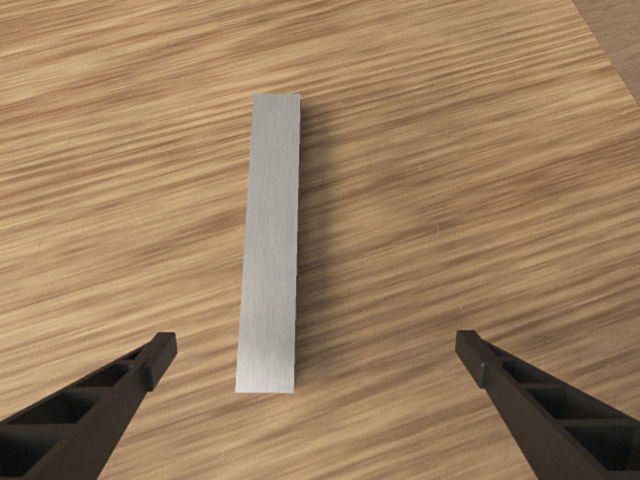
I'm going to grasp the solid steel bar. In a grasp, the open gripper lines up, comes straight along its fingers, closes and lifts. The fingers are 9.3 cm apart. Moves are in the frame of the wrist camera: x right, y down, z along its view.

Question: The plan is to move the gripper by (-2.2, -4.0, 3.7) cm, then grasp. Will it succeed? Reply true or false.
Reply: true
